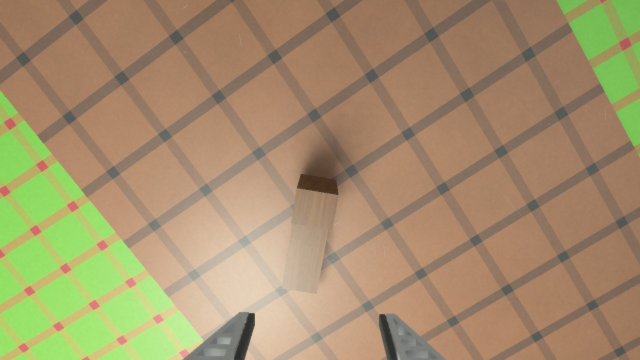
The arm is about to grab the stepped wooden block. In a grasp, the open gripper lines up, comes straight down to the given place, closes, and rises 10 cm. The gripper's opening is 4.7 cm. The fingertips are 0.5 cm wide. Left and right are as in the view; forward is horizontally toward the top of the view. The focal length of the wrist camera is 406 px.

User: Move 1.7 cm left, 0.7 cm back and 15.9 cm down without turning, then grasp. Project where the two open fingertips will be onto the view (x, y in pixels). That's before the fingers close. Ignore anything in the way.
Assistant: [267, 216] and [328, 216]

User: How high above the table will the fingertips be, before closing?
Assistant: 1.8 cm

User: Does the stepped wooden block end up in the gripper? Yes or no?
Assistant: No

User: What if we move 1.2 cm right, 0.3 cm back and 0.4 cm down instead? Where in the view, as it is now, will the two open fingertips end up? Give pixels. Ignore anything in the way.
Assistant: [288, 320] and [408, 321]

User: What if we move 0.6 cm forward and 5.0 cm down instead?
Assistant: [271, 254] and [365, 255]

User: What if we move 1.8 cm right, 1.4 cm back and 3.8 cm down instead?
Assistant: [306, 303] and [404, 304]

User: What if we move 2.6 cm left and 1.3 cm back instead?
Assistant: [190, 347] and [311, 349]
